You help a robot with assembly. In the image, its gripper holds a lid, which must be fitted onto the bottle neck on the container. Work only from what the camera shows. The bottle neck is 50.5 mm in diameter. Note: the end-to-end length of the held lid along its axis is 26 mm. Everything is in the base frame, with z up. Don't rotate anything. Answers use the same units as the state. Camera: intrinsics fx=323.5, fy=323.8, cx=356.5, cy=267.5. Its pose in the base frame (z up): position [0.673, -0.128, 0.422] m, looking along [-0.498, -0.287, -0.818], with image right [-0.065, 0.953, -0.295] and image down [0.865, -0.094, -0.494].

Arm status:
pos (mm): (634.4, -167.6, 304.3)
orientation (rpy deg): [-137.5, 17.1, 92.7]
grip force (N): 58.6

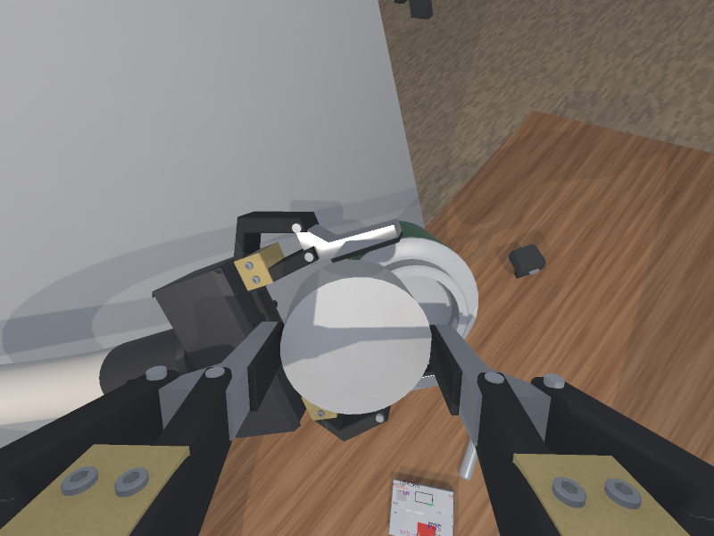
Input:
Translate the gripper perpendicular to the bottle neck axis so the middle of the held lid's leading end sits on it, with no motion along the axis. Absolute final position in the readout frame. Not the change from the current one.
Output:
(633.8, -140.7, 295.3)
